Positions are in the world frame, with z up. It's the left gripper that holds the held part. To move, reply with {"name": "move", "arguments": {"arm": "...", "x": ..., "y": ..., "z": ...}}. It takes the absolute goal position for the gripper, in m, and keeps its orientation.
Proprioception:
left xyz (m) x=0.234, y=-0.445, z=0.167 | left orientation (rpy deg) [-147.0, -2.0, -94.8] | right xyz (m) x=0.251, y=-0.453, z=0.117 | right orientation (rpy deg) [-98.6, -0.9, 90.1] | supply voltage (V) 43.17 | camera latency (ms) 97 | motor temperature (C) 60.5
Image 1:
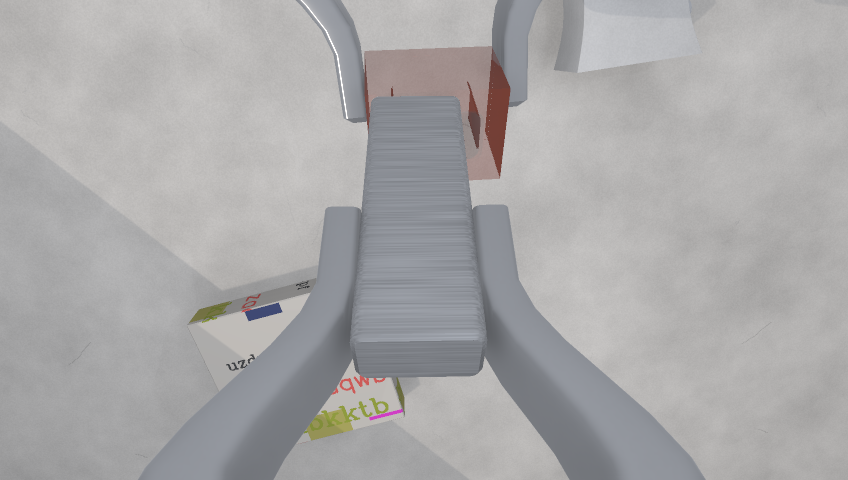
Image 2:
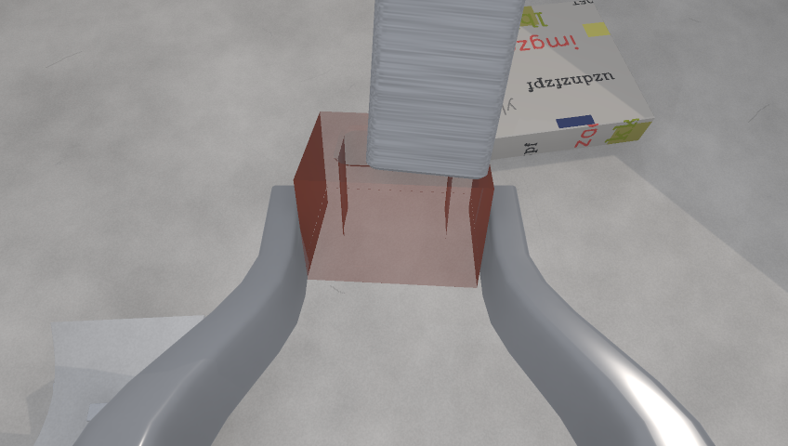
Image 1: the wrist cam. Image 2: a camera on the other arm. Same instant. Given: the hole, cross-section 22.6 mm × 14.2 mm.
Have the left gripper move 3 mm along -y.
{"name": "move", "arguments": {"arm": "left", "x": 0.234, "y": -0.448, "z": 0.167}}
